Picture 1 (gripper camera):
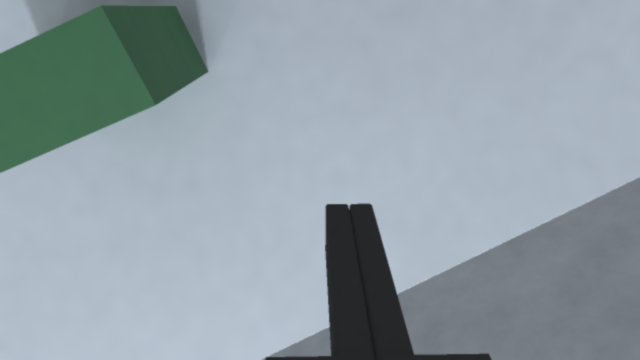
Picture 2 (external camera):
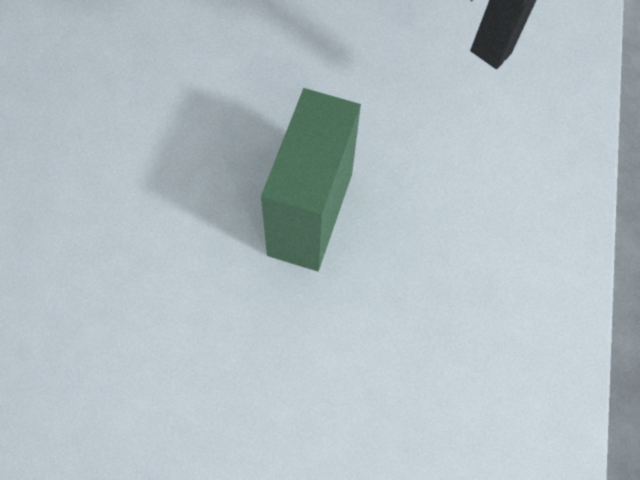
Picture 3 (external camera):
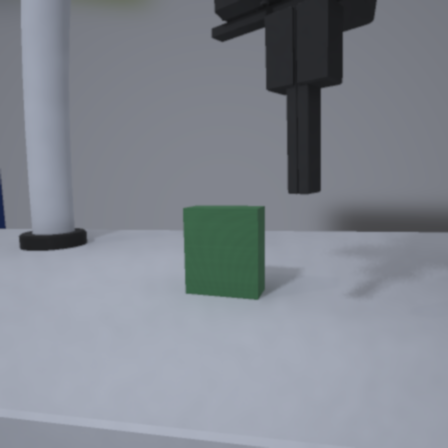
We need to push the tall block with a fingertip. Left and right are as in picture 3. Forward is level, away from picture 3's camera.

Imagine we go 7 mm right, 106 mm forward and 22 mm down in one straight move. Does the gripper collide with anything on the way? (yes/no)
no
